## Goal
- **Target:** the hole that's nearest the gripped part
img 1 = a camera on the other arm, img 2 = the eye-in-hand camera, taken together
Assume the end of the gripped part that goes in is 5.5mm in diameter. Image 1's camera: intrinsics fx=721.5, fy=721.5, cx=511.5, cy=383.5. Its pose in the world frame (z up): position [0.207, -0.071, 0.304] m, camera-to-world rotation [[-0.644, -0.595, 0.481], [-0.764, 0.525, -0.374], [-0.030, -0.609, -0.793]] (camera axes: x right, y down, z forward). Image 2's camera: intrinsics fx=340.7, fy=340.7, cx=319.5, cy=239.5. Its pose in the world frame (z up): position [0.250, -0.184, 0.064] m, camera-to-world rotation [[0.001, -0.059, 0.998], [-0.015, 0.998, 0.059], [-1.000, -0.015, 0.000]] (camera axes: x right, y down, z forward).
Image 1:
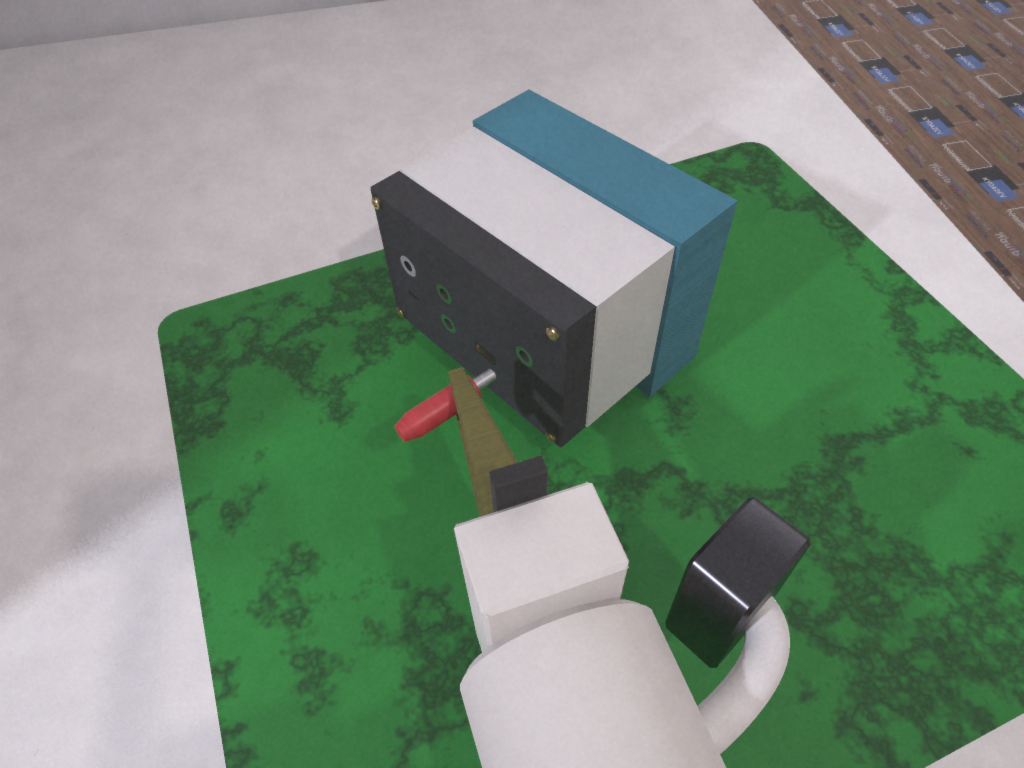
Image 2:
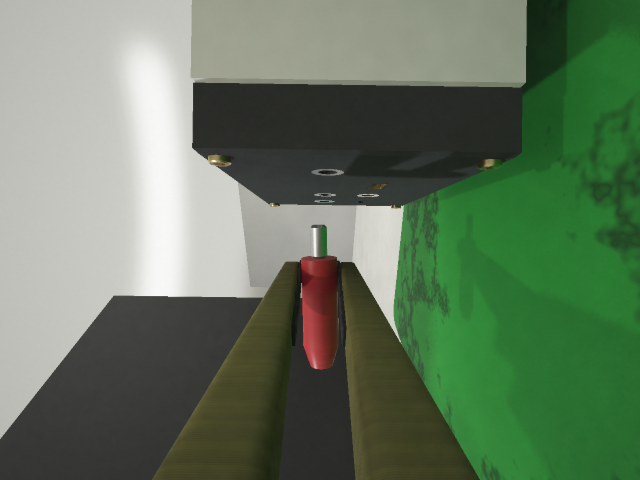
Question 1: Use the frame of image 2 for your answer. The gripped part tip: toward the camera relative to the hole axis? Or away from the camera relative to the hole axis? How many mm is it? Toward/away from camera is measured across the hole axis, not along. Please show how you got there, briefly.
Image 2: tip at [318, 224], hole at [327, 172]
Image 1: tip at [493, 373], hole at [524, 356]
Let g be the gap along the axis, d the offset away from image 2's camera, and s the offset to the right in image 2
s ≈ -2.8 mm
In image 2 it looks 16.9 mm out along the axis: 0.98 g + 0.2 d = 16.9
In image 1 it looks -2.2 mm across the axis (down is positive): -0.85 d + 0.52 s = -2.2
Solving: g = 17.1 mm, d = 0.9 mm
Answer: 0.9 mm away

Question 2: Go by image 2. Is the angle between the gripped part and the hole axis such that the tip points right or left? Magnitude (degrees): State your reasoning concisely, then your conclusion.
Tip at [318, 224]
30 mm back along its center line: [320, 313]
If it were straight, that would be at [317, 316]
The difference has a component of 3.3 px right
At about 3.01 px/mm, that's 3.3 / 3.01 = 1.1 mm
Its tail end leans asin(1.1 / 30) = 2° that way, so its tip points left
Answer: 2 degrees left

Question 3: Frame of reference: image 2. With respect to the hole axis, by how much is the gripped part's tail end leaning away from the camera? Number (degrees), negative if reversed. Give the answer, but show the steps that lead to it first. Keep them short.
If it were straight, the gripped part would be seen about 87° from end-on
It's seen about 93° from end-on
Its tail end leans 93 - 87 = 6° away from the camera, so its tip points toward the camera
Answer: 6
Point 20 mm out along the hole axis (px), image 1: [490, 382]
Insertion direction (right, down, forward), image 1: [0.72, -0.56, 0.40]
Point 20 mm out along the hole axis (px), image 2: [326, 233]
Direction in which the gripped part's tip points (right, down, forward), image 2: [-0.02, -0.99, -0.10]
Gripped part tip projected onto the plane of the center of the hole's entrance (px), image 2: [319, 172]
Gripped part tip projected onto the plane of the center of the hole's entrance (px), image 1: [522, 351]

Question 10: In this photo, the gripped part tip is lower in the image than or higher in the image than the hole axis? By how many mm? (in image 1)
2.2 mm higher

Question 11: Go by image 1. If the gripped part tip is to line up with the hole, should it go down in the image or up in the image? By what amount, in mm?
2.2 mm down

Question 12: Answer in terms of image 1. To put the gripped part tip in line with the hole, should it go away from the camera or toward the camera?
Away

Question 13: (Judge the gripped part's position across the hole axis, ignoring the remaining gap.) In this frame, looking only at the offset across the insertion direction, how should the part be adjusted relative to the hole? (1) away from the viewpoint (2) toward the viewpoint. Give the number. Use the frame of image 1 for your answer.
1
